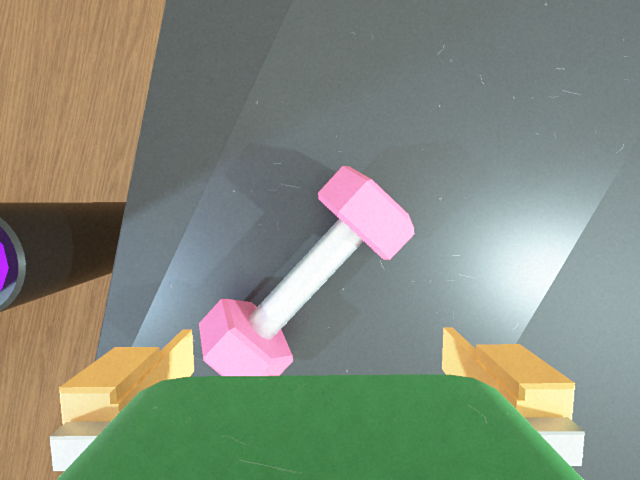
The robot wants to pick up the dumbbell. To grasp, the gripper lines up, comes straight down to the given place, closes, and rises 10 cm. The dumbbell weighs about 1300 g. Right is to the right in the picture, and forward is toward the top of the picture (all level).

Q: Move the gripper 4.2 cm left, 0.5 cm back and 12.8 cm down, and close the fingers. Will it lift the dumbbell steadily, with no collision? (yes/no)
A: no
